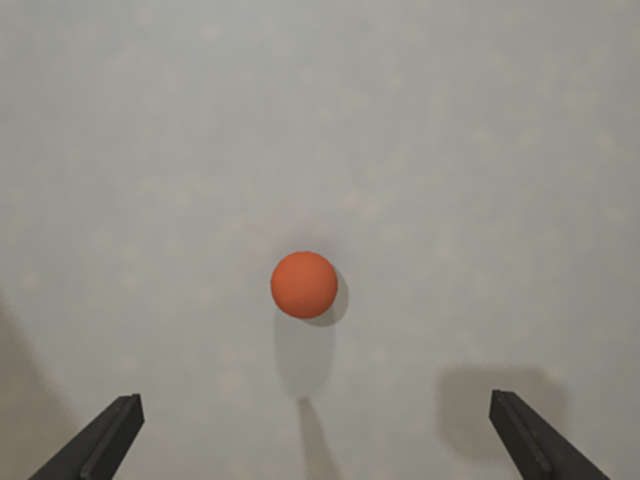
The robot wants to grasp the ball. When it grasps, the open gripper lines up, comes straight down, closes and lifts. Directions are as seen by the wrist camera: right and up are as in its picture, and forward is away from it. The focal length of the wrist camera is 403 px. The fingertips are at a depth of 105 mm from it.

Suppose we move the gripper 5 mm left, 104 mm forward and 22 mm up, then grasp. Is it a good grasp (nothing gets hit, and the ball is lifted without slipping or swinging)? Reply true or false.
true
